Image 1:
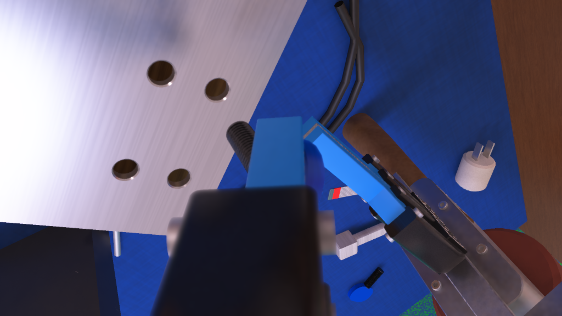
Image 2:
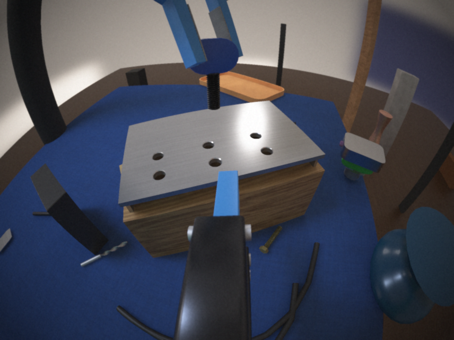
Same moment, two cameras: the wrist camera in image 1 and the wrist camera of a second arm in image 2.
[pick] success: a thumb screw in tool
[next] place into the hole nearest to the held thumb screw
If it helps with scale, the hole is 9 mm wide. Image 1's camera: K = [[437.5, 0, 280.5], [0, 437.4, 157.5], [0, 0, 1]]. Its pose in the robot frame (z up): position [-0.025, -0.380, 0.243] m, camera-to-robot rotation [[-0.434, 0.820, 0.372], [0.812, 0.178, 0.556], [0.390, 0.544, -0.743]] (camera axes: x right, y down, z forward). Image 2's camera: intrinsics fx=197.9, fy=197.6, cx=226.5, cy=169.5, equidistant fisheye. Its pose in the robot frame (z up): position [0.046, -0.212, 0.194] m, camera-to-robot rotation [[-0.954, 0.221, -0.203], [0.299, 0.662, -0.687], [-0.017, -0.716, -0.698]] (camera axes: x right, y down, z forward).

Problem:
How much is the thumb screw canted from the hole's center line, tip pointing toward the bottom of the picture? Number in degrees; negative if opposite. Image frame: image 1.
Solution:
3

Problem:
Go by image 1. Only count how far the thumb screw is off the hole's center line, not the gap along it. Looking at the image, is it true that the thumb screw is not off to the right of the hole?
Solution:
Yes

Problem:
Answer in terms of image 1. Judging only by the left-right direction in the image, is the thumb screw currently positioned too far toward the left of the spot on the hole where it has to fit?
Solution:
Yes

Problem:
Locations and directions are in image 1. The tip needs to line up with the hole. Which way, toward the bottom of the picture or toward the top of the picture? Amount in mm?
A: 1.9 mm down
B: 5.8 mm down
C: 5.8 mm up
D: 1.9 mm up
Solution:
B

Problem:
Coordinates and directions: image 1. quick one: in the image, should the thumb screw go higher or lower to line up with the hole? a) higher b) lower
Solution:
b

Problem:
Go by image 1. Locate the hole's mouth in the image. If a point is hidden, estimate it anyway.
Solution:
(217, 90)

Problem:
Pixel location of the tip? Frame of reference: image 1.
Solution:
(238, 132)

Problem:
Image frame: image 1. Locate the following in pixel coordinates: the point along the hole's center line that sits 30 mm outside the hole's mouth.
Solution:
(244, 130)

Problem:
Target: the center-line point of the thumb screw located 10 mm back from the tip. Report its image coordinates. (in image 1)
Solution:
(249, 149)

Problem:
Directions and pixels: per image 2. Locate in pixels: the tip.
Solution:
(213, 107)

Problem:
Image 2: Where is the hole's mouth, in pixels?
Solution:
(215, 162)

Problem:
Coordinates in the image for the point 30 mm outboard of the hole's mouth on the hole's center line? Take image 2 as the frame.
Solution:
(212, 125)

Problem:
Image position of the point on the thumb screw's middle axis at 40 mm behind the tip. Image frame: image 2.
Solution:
(212, 43)

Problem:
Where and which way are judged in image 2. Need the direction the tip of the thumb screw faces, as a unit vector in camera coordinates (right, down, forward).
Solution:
[-0.01, 0.74, 0.67]

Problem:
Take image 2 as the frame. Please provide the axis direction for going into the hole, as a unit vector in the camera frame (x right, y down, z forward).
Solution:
[0.02, 0.72, 0.70]

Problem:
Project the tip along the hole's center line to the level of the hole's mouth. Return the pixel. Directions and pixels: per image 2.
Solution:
(216, 155)

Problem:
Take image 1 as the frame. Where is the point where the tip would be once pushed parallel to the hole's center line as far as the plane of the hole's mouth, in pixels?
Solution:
(204, 78)

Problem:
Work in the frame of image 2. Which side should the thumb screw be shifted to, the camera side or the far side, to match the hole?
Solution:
The camera side, 7.2 mm.

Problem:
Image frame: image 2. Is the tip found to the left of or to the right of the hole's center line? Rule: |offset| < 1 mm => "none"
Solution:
Right

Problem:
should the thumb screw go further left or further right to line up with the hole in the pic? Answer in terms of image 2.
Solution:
further left
